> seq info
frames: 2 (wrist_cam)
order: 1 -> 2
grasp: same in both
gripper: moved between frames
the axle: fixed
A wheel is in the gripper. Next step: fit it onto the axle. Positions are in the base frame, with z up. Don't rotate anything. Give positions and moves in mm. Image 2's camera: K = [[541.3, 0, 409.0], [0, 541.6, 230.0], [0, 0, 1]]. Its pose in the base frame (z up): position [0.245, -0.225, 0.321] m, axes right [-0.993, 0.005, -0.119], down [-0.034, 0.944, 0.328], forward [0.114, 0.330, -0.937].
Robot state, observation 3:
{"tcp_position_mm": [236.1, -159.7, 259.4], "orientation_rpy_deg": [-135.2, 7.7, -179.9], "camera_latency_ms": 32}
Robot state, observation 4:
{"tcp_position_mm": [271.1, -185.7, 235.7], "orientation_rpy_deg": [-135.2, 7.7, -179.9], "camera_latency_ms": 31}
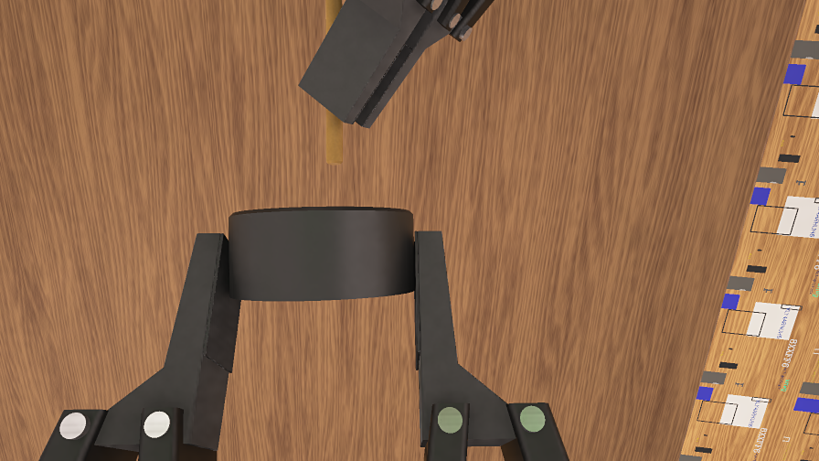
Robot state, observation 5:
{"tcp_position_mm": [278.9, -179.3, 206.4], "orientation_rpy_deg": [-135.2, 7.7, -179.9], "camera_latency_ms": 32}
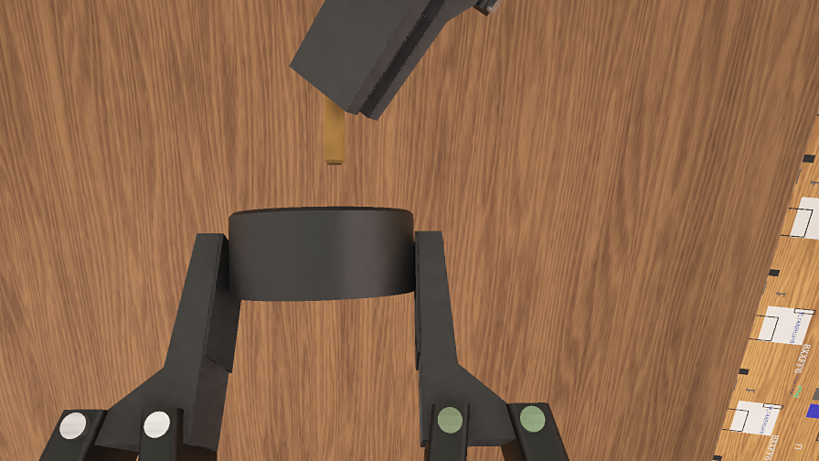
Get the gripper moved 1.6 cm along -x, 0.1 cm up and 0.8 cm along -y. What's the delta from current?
[-16.0, -8.0, 1.0]

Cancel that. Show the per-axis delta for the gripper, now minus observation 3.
[42.8, -19.6, -53.0]
